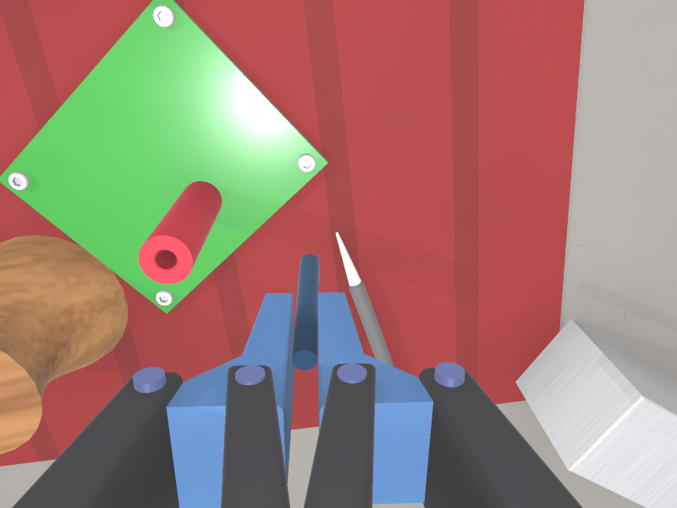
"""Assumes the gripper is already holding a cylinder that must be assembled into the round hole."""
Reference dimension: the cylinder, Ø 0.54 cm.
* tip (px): (309, 262)
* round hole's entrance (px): (165, 260)
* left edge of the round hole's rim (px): (155, 257)
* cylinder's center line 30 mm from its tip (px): (306, 333)
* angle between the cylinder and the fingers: 9°
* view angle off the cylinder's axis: 31°
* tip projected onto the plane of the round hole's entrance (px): (309, 259)

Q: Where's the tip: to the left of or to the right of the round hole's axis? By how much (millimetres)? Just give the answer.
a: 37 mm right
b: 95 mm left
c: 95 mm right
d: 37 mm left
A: a

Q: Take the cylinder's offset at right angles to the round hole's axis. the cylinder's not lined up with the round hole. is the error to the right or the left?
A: to the right

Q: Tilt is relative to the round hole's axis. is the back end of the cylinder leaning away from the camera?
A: yes

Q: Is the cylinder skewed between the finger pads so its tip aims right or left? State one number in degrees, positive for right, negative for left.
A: 1
